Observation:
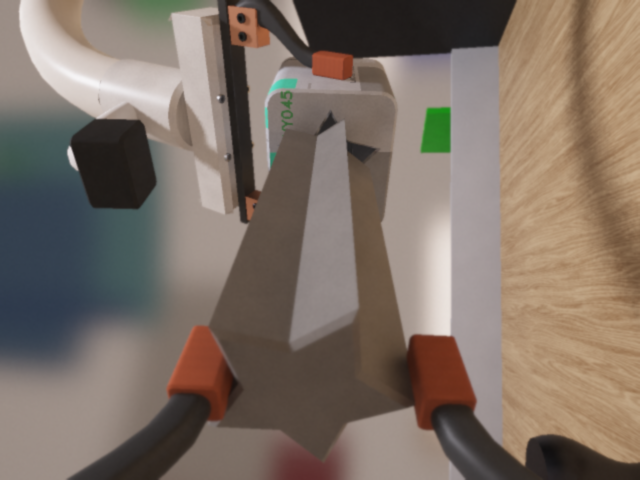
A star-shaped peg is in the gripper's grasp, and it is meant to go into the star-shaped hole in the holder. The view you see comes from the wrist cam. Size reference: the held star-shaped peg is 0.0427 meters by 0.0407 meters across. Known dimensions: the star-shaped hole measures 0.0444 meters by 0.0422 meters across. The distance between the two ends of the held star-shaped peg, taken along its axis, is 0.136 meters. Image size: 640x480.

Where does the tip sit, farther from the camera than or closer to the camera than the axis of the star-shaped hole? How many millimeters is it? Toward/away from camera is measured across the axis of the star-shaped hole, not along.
closer, 1.4 mm
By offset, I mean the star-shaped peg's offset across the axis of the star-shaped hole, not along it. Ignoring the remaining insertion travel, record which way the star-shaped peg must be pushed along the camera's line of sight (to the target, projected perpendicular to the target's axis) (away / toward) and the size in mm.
Away, 1.4 mm
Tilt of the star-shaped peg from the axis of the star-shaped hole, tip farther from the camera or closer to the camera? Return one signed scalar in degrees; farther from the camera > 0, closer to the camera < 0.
6.1
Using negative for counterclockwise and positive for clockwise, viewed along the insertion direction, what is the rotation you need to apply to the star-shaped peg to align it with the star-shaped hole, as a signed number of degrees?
-24.2°
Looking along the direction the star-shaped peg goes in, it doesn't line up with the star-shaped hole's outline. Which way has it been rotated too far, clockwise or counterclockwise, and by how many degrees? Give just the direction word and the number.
clockwise 24.2
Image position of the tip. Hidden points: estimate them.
[322, 161]
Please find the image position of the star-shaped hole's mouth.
[328, 162]
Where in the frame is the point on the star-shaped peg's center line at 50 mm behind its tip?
[318, 205]
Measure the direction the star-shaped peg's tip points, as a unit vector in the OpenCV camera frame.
[0.03, -0.49, 0.87]
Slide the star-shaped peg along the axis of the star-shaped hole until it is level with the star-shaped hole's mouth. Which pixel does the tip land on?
[322, 159]
